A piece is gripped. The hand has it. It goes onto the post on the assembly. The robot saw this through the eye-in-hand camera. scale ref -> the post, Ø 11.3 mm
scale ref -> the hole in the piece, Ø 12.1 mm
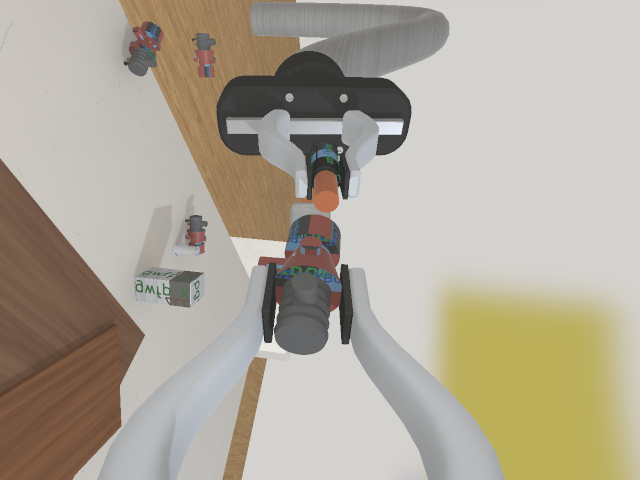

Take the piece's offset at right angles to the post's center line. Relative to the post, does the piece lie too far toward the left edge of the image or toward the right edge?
It lies too far toward the left edge.

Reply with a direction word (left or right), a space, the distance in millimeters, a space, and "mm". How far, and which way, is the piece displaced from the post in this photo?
left 5.1 mm

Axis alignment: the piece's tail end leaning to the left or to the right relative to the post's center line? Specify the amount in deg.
5° left

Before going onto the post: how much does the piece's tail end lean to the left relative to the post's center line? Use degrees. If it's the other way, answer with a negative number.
5

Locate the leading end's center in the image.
(314,235)

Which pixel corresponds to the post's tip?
(326,201)

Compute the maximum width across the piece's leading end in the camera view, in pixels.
52

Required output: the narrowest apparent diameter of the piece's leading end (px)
40

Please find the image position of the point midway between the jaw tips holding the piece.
(308,278)

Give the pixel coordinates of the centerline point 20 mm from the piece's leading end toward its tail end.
(310,270)

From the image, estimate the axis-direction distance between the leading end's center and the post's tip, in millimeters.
24.0

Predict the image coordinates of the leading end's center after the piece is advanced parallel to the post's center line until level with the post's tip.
(315,203)
